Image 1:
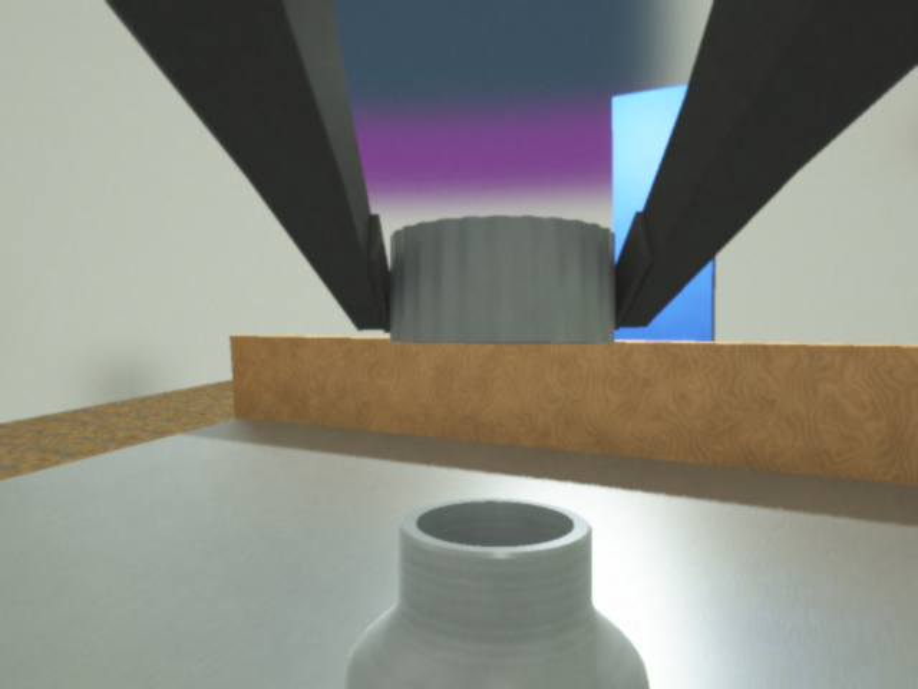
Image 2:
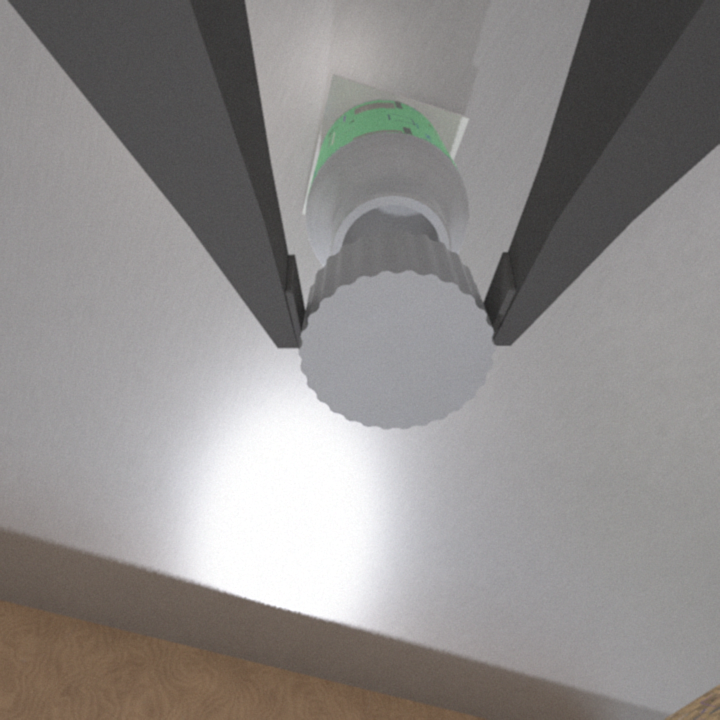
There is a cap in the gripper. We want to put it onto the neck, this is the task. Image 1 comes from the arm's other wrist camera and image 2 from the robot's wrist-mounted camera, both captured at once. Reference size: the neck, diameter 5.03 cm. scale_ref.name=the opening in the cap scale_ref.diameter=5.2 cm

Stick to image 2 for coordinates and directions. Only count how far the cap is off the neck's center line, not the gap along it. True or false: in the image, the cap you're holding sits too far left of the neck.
True
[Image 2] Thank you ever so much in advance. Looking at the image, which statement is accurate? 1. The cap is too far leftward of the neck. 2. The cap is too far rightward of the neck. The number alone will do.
1
